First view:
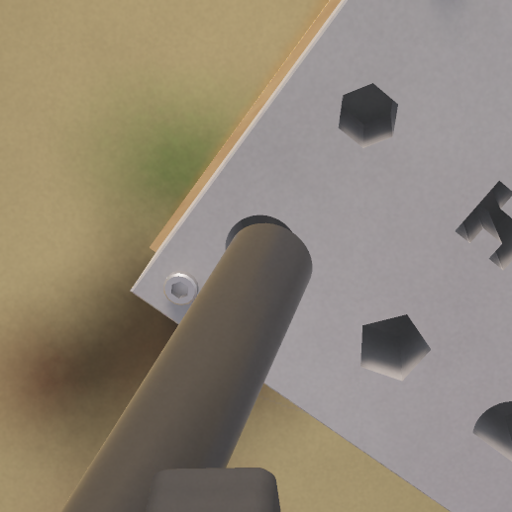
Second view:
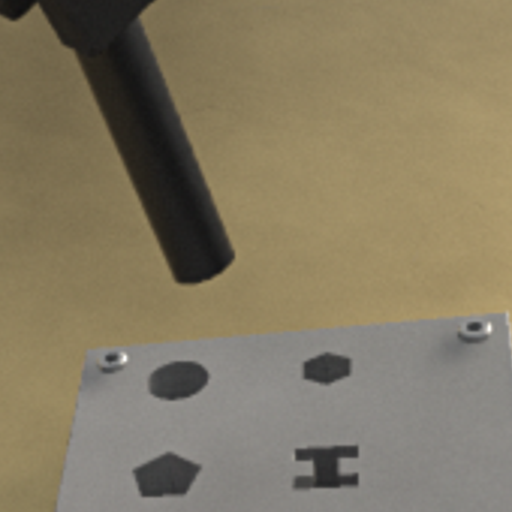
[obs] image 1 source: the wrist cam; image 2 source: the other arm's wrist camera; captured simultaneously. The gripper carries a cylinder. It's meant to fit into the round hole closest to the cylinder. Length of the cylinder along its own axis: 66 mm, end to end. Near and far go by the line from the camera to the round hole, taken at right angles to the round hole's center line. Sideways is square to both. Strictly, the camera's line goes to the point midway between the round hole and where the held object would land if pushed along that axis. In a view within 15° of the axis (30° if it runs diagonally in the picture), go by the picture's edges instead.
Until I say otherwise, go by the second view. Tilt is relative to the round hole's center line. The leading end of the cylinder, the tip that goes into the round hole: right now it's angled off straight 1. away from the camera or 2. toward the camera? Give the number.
2

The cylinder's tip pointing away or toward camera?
toward

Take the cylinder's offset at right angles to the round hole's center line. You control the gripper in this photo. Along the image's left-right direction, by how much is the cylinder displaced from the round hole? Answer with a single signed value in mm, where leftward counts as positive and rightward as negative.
-6.9 mm

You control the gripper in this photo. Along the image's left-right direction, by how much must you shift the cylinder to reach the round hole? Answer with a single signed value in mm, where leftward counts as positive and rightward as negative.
+6.9 mm

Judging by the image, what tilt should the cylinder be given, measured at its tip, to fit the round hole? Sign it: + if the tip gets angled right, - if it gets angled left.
-13°

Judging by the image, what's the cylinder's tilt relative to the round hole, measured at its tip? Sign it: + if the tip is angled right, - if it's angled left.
13°
